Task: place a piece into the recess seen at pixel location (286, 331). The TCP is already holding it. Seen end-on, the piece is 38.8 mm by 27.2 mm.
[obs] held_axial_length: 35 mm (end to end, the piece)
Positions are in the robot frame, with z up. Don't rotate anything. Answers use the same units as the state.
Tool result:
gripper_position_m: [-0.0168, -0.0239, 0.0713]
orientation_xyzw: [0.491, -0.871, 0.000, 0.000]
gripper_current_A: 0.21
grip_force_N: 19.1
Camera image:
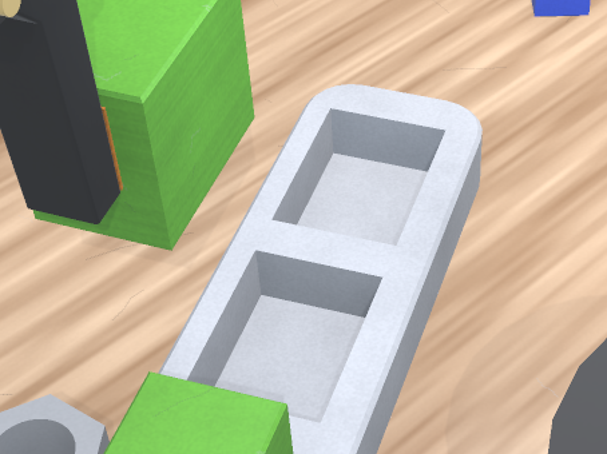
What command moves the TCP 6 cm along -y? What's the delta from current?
[0.0000, -0.0600, 0.0000]
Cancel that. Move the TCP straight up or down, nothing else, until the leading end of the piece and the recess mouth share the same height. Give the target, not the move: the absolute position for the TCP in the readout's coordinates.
[-0.0168, -0.0239, 0.0310]
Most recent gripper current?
0.21 A
